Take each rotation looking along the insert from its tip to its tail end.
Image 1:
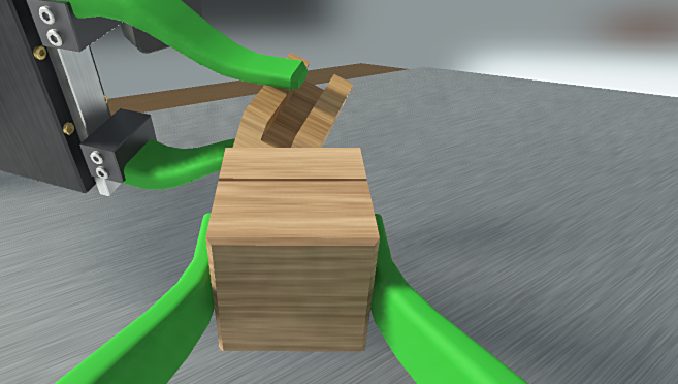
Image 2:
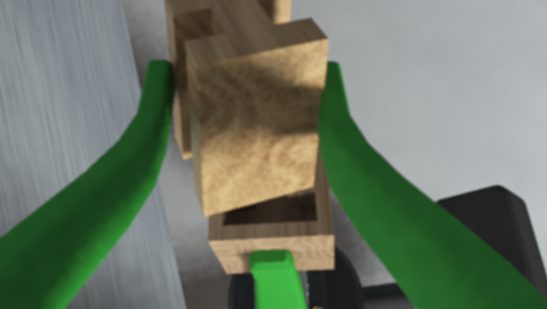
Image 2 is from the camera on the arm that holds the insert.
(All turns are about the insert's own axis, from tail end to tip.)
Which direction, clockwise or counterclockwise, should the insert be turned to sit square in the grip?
Counterclockwise
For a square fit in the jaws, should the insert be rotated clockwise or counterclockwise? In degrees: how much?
Counterclockwise, 20°
